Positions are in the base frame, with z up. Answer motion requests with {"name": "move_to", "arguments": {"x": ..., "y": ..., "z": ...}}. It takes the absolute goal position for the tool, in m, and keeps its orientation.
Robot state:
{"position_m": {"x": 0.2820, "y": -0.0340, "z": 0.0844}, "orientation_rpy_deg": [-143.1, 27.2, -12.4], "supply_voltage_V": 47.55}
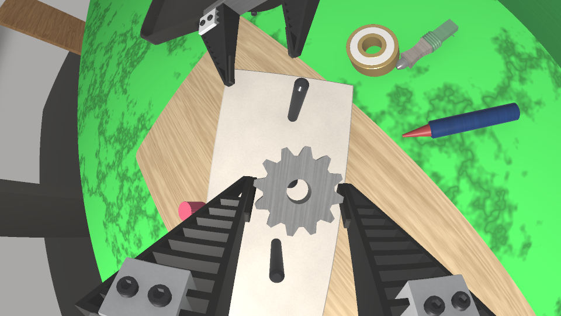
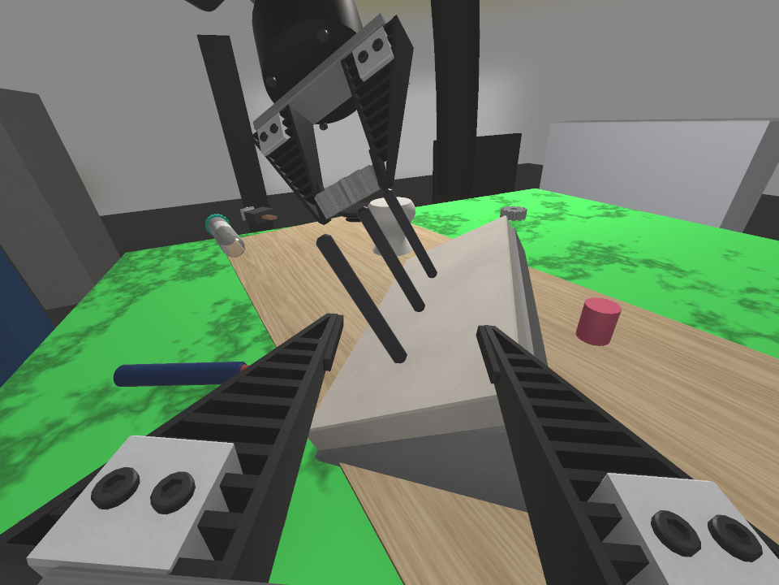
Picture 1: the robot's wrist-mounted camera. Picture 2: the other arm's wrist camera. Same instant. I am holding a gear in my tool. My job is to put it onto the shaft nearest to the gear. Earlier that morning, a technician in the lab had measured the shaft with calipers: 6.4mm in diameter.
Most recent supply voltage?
47.55 V
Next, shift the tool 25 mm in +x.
{"name": "move_to", "arguments": {"x": 0.3070, "y": -0.0340, "z": 0.0844}}
